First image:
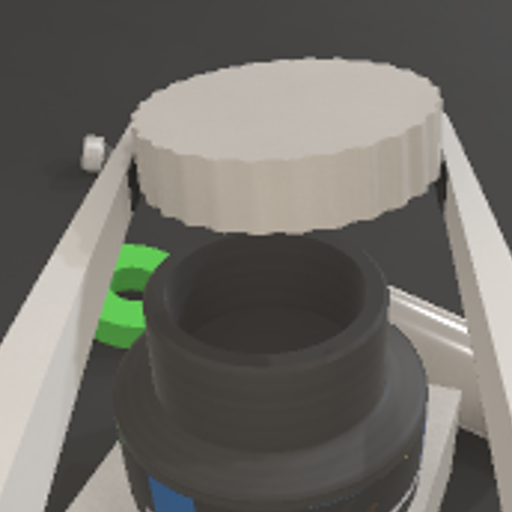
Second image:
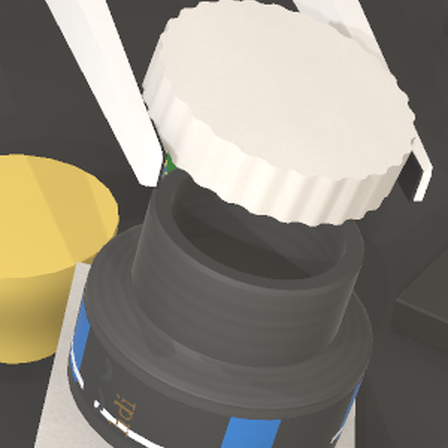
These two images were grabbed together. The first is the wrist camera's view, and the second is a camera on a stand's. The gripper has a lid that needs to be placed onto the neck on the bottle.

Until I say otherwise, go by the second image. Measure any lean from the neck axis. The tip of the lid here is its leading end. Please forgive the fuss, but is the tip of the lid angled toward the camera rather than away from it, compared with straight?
No

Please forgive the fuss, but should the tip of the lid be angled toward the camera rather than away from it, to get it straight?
Yes

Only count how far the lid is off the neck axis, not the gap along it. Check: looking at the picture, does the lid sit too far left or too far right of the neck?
Too far left

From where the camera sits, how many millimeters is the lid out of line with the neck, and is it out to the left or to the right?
3 mm, to the left

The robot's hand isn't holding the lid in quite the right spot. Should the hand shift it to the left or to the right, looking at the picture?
It should shift it to the right.

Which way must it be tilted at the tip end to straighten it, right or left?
right

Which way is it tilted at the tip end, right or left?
left

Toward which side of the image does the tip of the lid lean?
Left

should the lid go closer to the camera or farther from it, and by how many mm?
farther from the camera, 4 mm

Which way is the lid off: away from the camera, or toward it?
toward

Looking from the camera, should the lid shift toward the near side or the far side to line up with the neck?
Far side
